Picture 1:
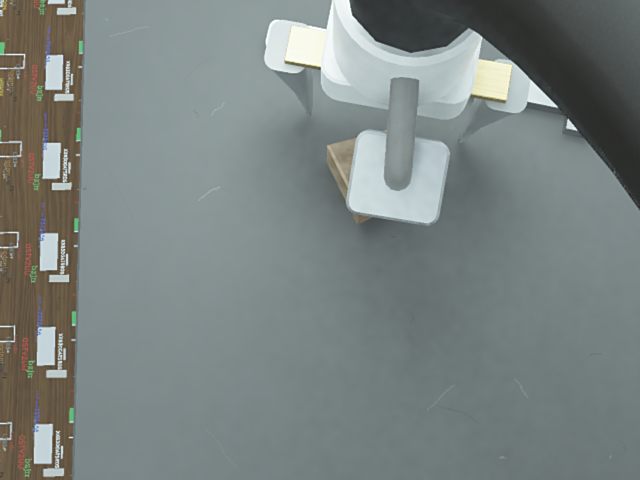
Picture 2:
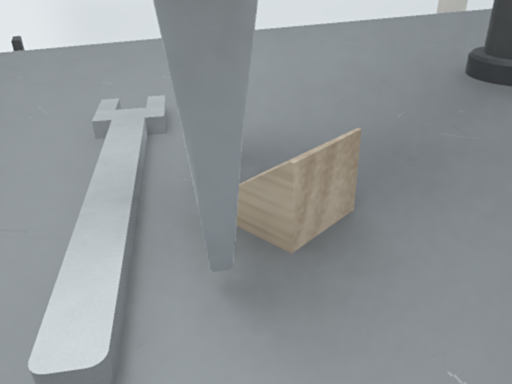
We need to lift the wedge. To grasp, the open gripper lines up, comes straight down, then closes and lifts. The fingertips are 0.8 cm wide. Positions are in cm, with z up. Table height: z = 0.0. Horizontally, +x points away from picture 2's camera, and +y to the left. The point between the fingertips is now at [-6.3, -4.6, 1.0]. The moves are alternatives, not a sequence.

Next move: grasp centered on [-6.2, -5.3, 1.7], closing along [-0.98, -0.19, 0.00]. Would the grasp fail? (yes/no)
yes

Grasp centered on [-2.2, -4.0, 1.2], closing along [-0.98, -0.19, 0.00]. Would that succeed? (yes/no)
no

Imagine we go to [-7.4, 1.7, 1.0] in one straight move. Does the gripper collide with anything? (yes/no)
yes

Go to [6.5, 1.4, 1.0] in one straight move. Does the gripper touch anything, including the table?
Yes
